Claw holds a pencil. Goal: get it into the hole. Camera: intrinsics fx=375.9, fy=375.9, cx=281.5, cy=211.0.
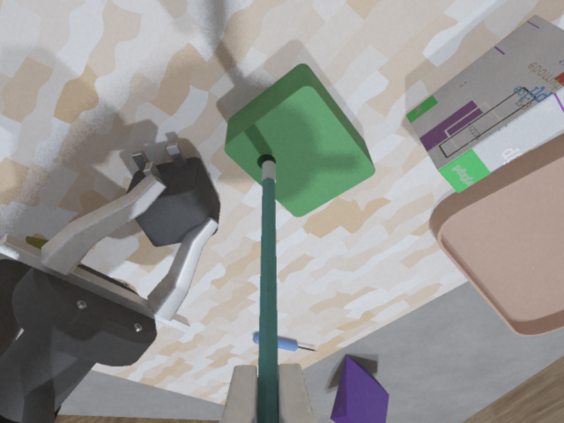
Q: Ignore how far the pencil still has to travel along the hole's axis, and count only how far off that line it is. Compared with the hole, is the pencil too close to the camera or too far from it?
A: Too close
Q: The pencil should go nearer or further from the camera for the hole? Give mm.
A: Further, 3 mm.
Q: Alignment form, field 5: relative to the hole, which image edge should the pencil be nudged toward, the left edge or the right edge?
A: Left edge
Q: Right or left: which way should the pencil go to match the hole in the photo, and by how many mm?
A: Left, 1 mm
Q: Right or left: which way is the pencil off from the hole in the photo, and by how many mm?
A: Right, 1 mm
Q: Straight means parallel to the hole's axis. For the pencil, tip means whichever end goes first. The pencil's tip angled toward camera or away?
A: toward
